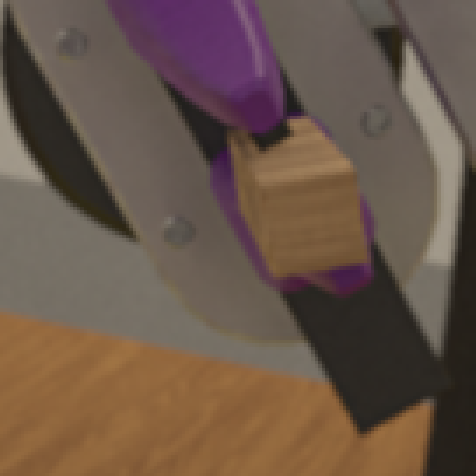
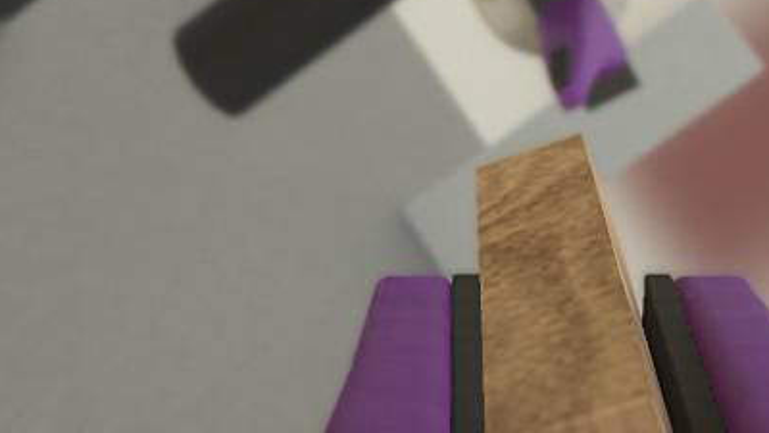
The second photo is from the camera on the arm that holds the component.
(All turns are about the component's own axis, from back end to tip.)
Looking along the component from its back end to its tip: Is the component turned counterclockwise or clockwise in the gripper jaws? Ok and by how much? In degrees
20° counterclockwise
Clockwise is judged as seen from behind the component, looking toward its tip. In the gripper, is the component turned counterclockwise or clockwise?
counterclockwise
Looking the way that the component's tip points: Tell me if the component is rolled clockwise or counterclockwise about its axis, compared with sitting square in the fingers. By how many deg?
20° counterclockwise
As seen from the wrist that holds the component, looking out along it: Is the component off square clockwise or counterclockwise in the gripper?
counterclockwise
